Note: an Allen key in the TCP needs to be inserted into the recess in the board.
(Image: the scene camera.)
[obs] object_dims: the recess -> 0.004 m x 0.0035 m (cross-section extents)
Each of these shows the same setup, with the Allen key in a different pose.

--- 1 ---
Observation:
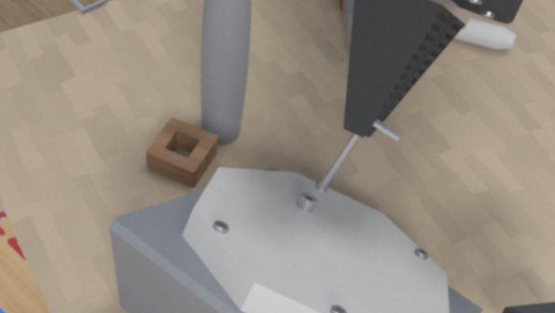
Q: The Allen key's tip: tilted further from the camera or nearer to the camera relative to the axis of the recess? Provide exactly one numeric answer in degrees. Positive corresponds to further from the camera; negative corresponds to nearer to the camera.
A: 17
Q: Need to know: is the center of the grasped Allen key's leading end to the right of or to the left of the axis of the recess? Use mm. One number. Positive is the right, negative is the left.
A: 2.5
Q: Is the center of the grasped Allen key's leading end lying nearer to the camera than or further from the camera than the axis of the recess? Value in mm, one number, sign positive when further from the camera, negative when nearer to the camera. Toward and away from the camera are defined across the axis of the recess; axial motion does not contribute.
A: -1.1
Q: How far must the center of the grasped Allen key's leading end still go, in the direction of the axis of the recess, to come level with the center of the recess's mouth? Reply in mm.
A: 7.0 mm

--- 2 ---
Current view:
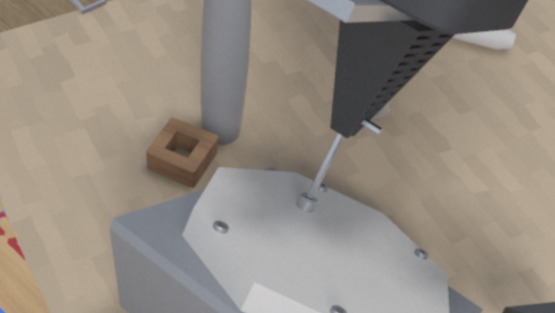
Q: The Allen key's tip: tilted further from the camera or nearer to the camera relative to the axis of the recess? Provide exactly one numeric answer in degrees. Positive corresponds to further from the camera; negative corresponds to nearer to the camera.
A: 0
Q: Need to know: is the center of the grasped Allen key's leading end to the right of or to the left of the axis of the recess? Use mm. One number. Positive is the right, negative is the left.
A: 0.0
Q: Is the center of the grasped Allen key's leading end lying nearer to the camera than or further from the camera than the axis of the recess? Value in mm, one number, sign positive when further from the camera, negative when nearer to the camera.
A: 0.0
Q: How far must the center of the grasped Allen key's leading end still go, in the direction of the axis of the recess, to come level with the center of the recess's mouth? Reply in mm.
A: 0.2 mm

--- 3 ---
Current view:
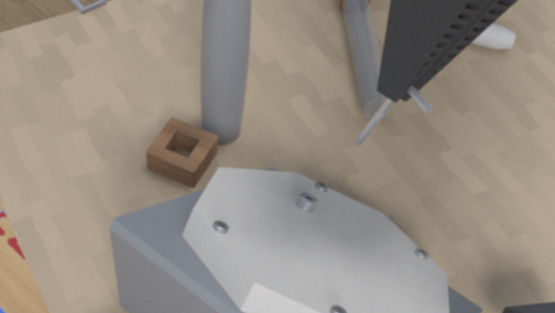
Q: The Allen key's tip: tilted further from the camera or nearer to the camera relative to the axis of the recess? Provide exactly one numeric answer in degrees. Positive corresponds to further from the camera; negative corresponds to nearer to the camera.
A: 30
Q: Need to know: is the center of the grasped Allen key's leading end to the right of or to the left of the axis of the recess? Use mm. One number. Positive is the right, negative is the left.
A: 7.0
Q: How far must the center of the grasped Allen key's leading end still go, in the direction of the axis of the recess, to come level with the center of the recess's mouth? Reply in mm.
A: 28.5 mm
